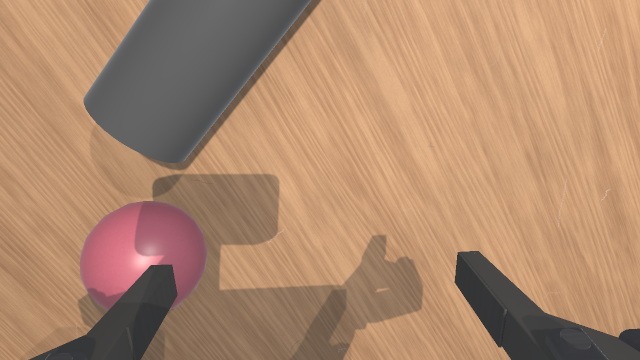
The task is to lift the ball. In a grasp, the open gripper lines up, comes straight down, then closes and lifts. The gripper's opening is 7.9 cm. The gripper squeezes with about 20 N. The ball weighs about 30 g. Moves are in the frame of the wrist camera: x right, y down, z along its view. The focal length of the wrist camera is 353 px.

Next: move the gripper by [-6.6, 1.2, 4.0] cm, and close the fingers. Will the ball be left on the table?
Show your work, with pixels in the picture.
Open fingertips: [48, 281] and [249, 272]
Their height above the table: 2.8 cm
Way in: clear.
The fingers overlap it by 1.8 cm from their tips.
Width at the pads: 4.3 cm
Once gripped, the pads press on it about 15° from head-on.
Weight: about 30 g
Center of mass: [148, 257], 0.6 cm horizontally from the middle of where it's gripped
The pads can hold that.
Answer: No.

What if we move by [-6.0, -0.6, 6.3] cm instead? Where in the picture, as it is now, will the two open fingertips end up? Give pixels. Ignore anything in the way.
[100, 226] and [272, 219]

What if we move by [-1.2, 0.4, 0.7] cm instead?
[144, 287] and [407, 275]

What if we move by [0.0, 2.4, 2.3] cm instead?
[202, 329] and [430, 319]

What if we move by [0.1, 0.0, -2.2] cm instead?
[139, 307] and [497, 291]

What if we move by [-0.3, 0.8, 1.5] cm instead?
[186, 290] and [429, 279]

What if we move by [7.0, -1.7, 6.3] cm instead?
[384, 204] and [555, 197]
